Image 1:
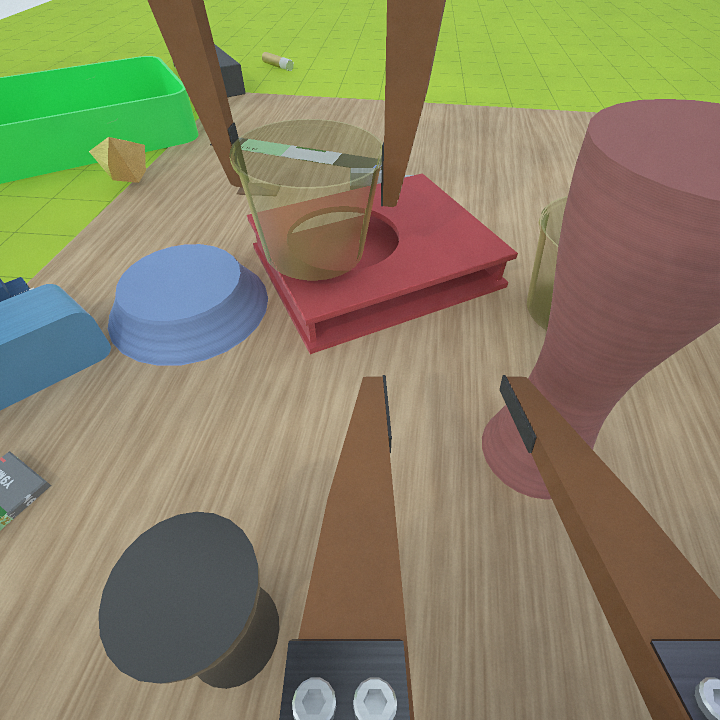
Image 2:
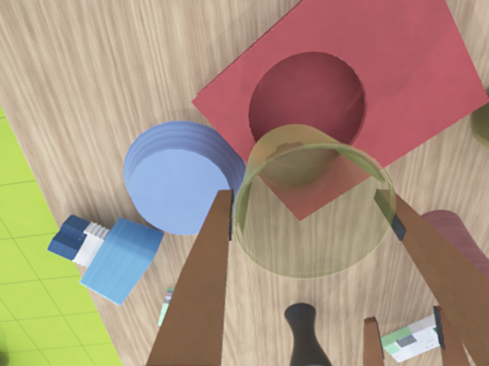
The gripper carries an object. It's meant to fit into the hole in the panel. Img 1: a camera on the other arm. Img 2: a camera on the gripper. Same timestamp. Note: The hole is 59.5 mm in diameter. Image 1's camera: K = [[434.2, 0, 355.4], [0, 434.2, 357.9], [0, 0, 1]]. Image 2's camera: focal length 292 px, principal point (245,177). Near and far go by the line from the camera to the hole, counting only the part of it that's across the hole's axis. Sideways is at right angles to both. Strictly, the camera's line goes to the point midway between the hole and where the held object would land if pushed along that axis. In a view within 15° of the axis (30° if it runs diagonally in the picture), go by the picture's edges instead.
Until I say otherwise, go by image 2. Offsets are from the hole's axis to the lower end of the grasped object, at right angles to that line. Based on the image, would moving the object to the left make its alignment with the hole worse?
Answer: Yes

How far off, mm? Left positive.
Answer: 18 mm

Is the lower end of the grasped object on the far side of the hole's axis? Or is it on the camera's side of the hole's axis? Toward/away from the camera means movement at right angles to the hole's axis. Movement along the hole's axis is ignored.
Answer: far side

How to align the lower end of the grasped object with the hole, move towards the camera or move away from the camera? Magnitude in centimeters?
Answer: towards, 1.9 cm
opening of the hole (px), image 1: (343,235)
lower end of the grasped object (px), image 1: (314,249)
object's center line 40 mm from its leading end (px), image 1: (309,167)
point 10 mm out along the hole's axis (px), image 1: (342,218)
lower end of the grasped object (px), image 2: (292,167)
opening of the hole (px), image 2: (307,115)
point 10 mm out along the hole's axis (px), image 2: (311,121)
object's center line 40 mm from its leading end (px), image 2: (309,209)
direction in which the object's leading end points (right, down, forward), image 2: [-0.03, -0.45, 0.89]
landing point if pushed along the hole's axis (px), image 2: (290,161)
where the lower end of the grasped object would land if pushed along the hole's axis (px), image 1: (315,262)
